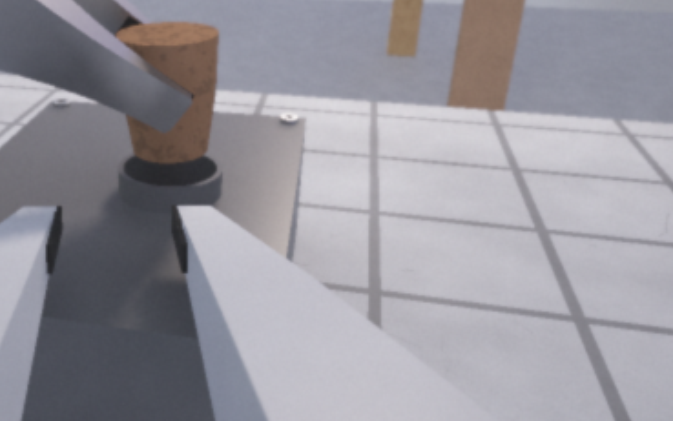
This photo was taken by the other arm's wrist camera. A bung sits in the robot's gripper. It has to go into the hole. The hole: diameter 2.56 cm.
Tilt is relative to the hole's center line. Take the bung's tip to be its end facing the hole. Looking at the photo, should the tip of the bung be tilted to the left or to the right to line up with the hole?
To the left.

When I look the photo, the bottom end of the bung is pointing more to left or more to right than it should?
right

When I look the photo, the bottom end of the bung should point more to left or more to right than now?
left
